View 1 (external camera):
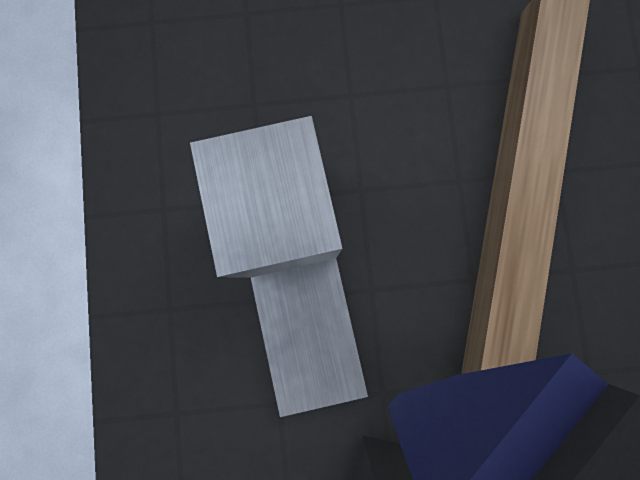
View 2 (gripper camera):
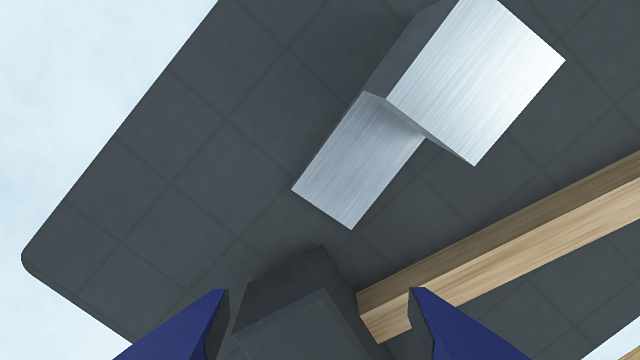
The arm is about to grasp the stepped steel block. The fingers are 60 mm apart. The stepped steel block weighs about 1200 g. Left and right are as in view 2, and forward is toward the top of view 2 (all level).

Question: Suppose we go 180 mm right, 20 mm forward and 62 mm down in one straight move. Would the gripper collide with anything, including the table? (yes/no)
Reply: no
